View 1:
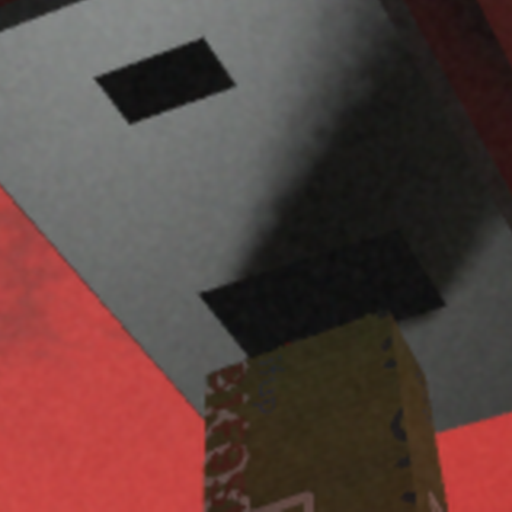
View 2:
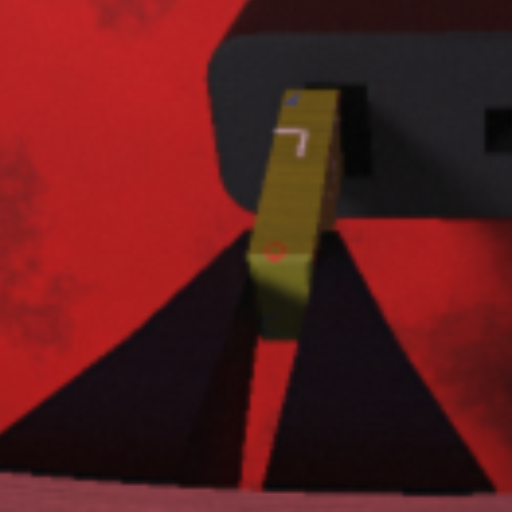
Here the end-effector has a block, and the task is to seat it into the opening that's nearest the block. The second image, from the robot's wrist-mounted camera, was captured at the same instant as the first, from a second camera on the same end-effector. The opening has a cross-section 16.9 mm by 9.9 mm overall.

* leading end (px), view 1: [316, 366]
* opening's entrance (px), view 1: [323, 299]
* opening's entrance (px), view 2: [339, 131]
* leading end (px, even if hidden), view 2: [314, 127]
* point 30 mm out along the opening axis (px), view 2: [307, 232]
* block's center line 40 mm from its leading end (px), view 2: [286, 294]
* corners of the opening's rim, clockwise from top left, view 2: [304, 84], [367, 83], [374, 177], [314, 177]
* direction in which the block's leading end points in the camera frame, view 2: [0.00, -0.47, 0.88]
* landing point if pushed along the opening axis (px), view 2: [317, 119]
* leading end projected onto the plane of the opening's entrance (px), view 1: [315, 332]

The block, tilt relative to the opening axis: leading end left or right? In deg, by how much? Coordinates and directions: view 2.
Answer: left, 6°

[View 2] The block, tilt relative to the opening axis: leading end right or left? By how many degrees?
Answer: left, 6°

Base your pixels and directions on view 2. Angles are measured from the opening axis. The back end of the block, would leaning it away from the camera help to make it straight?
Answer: No

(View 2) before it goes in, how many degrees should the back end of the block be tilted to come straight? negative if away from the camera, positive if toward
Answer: +3°

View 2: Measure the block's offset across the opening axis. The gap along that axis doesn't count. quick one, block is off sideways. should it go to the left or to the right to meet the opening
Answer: to the right

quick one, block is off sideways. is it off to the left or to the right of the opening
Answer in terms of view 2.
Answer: to the left

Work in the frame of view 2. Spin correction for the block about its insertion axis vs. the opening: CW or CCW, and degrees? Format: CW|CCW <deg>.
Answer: CCW 2

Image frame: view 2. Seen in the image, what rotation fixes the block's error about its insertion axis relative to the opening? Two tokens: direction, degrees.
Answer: anticlockwise 2

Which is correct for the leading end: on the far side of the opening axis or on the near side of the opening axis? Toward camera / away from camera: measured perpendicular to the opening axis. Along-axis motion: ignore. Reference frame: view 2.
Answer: near side

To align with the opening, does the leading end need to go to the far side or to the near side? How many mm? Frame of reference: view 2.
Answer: far side, 0.8 mm
